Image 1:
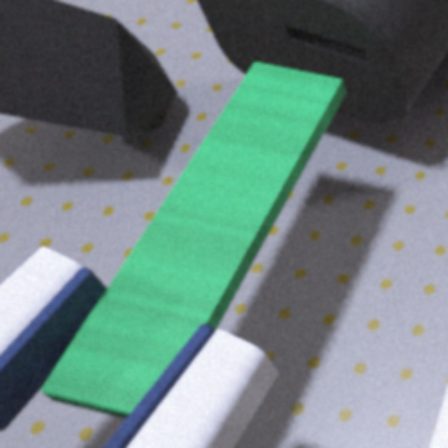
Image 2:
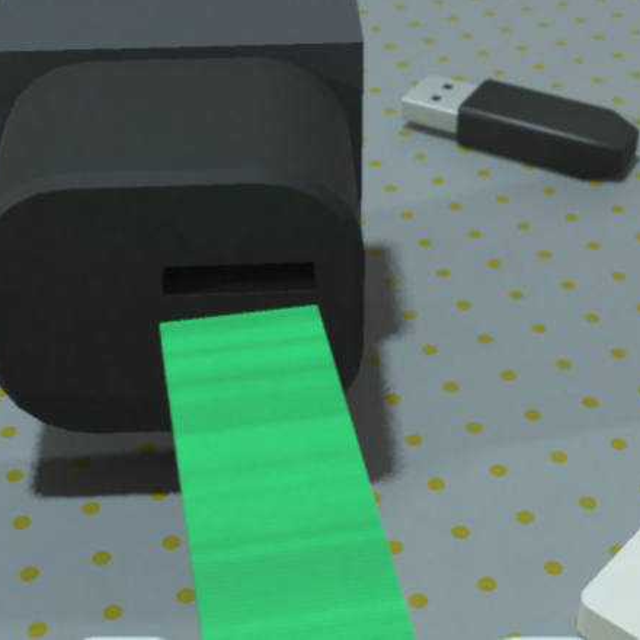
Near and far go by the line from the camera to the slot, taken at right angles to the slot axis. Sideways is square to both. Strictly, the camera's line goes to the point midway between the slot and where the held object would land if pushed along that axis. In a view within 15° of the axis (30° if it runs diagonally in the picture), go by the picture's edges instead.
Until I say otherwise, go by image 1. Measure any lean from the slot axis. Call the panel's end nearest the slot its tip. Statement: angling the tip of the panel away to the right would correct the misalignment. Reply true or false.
true
